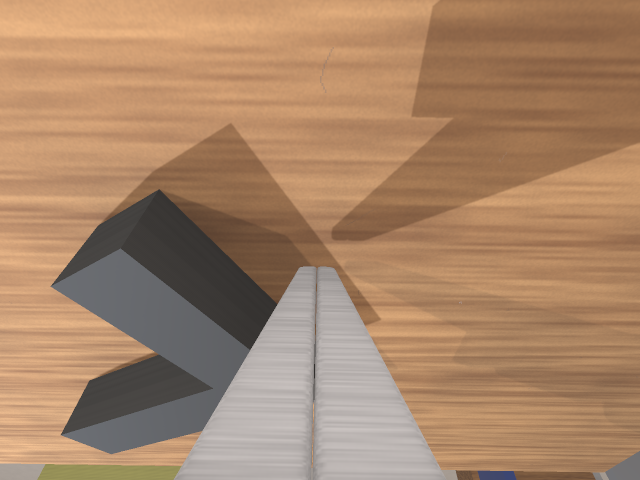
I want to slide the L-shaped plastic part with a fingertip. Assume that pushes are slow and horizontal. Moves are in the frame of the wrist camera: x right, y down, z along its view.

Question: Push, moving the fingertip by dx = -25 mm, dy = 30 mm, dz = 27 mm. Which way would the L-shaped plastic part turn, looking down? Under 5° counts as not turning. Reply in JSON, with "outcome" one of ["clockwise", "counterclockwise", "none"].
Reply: {"outcome": "clockwise"}
